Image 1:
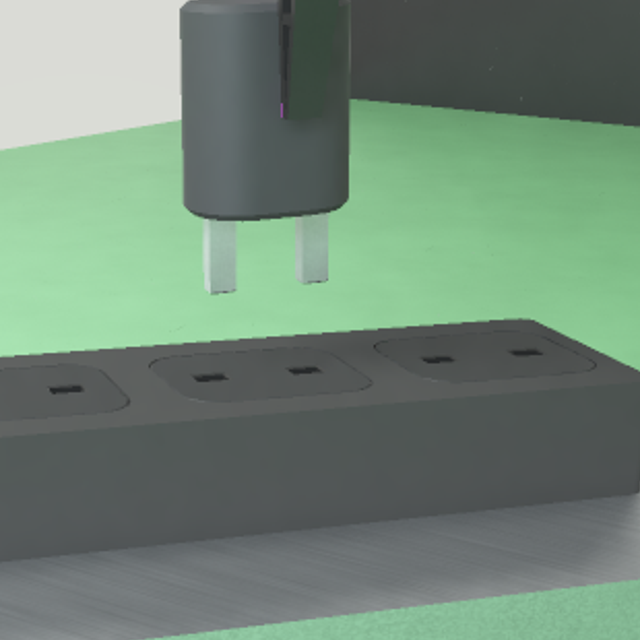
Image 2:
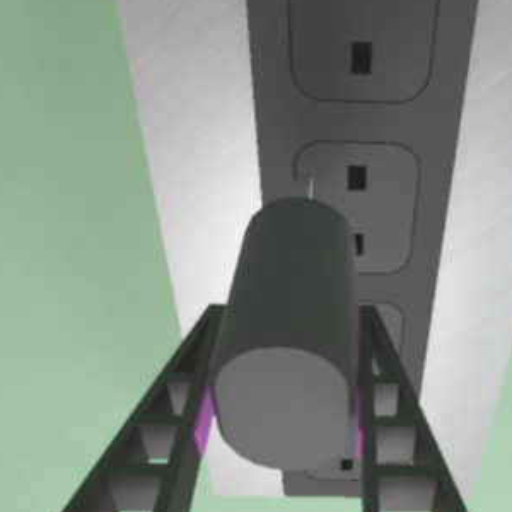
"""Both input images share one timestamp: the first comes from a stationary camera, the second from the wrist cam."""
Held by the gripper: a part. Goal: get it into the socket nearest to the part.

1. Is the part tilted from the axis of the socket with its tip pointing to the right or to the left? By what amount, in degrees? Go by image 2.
0 degrees
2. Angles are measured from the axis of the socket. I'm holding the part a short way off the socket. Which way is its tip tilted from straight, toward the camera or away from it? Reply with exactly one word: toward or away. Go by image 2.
toward
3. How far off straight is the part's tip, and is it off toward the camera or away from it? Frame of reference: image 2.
2°, toward the camera
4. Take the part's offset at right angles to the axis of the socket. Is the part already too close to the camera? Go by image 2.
Yes
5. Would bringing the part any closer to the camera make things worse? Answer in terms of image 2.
Yes
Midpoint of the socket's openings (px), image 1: [258, 373]
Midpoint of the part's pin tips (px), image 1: [266, 286]
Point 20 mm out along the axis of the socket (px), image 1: [261, 284]
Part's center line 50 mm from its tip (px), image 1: [265, 62]
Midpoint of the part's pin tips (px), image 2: [305, 220]
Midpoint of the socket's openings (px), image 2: [355, 212]
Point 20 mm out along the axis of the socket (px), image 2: [355, 250]
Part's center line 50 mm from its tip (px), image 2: [290, 359]
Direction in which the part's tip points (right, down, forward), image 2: [-0.01, -0.64, 0.77]
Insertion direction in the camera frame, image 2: [-0.01, -0.60, 0.80]
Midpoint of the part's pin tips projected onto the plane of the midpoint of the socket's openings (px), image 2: [309, 191]
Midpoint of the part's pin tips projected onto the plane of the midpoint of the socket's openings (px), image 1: [264, 354]
